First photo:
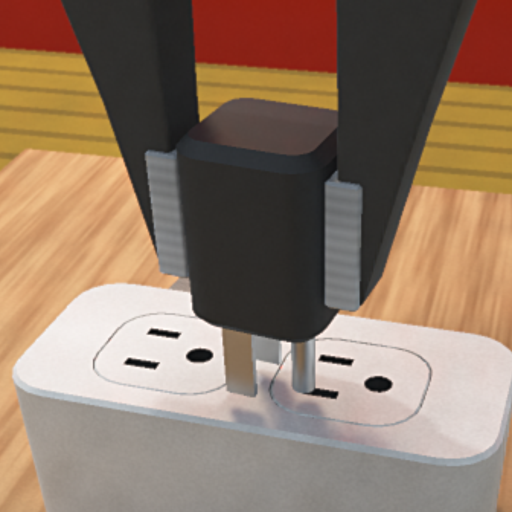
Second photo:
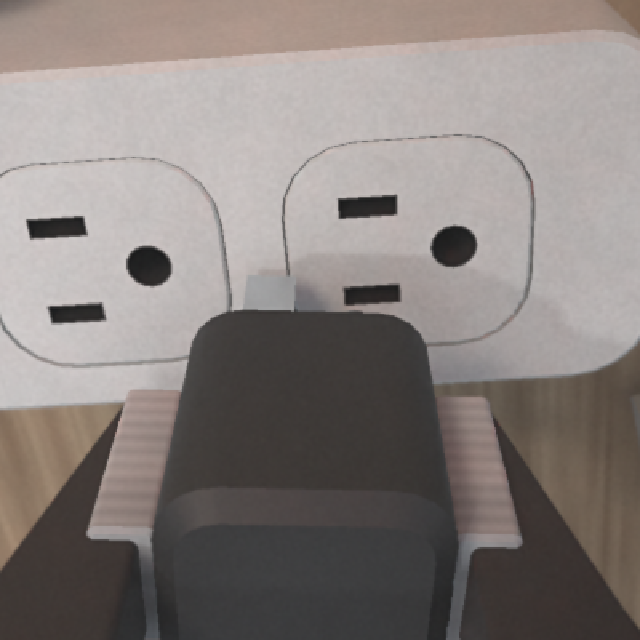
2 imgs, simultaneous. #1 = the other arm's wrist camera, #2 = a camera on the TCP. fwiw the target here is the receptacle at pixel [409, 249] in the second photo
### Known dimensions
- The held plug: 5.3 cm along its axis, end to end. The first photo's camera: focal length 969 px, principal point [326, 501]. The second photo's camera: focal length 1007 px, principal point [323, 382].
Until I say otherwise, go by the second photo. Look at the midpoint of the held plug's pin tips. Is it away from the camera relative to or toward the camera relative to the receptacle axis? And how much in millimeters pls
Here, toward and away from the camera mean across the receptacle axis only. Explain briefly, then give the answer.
The second photo: tip at [310, 322], receptacle at [409, 249]
The first photo: tip at [277, 382], receptacle at [351, 379]
Let g be the gap along the axis, d the offset away from the second photo's camera, and s the offset to the right in the second photo
s ≈ -13.7 mm
In the second photo it looks 7.3 mm out along the axis: 0.44 g + 0.89 d + 0.11 s = 7.3
In the first photo it looks -0.9 mm out along the axis: 0.83 g - 0.55 d - 0.13 s = -0.9
Solving: g = 2.5 mm, d = 8.7 mm
=> away, 8.7 mm

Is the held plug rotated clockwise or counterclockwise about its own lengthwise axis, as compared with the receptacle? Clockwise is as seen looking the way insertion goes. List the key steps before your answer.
Across its tip, its midline runs from [249, 321] to [371, 324]
Matched to the receptacle, that would run from [249, 326] to [371, 318]
So it's rolled about 6° clockwise
=> clockwise

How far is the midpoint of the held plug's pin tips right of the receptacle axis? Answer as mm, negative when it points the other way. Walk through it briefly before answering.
Tip at [310, 322], receptacle at [409, 249]
Gap along the axis ≈ 2.5 mm
Pushed straight in, it lands at [310, 313]
Its miss has a component of 102.5 px left
Scale that way ≈ 7.49 px/mm
Offset = 102.5 / 7.49 = 13.7 mm
=> -13.7

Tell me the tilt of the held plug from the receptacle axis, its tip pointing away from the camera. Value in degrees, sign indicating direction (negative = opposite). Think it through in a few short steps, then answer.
Tip at [310, 322]
50 mm back along its center line: [304, 592]
If it were straight, that would be at [303, 590]
The difference has a component of 2.0 px away from the camera
At about 7.87 px/mm, that's 2.0 / 7.87 = 0.3 mm
Its rear end leans asin(0.3 / 50) = 0° that way
=> 0
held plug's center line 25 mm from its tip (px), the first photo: [273, 273]
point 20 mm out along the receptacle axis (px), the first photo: [353, 295]
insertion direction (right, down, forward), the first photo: [0.00, 0.75, 0.66]
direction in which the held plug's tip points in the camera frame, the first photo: [0.00, 0.75, 0.67]
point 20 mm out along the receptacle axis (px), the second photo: [421, 325]
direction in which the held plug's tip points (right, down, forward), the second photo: [0.00, -0.55, 0.84]
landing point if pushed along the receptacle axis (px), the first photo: [277, 392]

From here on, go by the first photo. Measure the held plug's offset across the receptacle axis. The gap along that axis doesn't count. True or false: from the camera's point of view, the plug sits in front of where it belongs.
True

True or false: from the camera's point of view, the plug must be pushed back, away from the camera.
True
